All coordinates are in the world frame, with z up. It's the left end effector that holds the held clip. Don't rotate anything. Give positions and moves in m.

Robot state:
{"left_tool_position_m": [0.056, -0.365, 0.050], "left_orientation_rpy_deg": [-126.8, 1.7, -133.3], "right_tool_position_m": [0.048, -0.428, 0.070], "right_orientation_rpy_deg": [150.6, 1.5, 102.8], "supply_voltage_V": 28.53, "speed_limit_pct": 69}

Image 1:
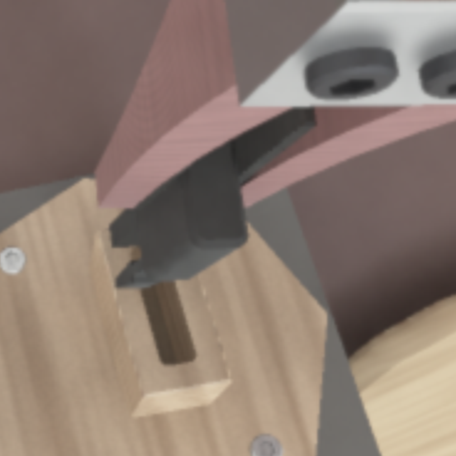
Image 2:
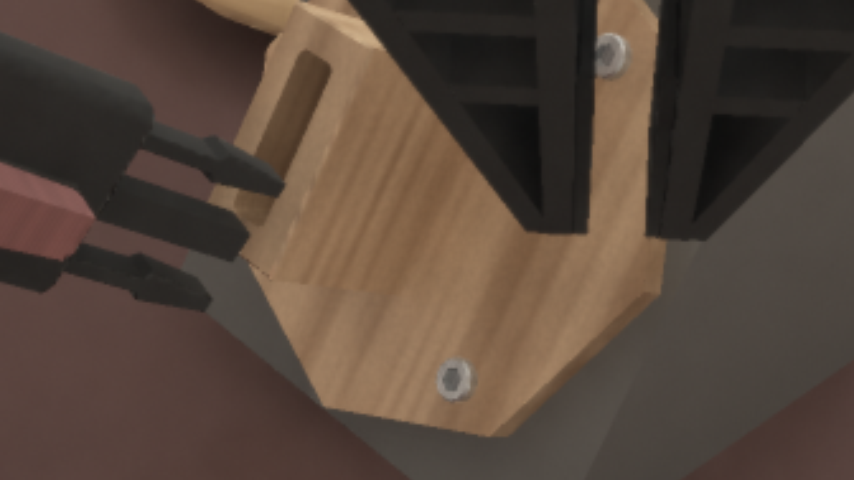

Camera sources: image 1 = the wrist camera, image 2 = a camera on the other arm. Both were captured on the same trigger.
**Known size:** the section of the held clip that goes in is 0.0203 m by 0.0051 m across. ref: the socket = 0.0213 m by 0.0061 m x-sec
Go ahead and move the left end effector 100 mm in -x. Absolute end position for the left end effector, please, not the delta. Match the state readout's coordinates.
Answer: [-0.044, -0.365, 0.050]
